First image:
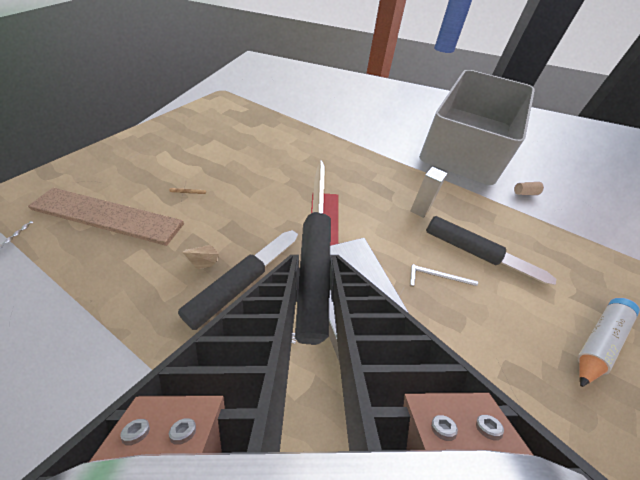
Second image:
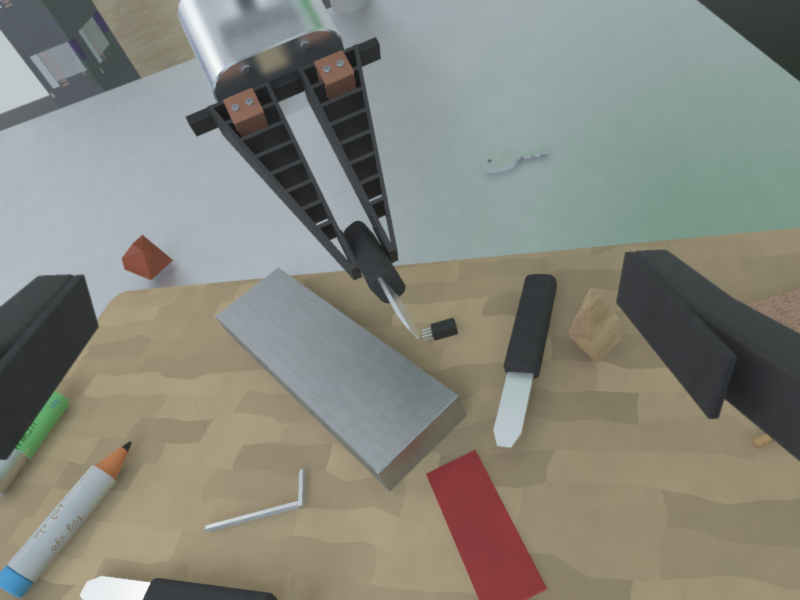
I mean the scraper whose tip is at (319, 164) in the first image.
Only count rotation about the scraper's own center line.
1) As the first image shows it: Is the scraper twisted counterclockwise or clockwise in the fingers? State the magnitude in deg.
18.5° clockwise
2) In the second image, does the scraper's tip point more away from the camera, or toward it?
Toward
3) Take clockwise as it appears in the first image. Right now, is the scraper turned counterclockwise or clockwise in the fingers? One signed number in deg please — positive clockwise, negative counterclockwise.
+18.5
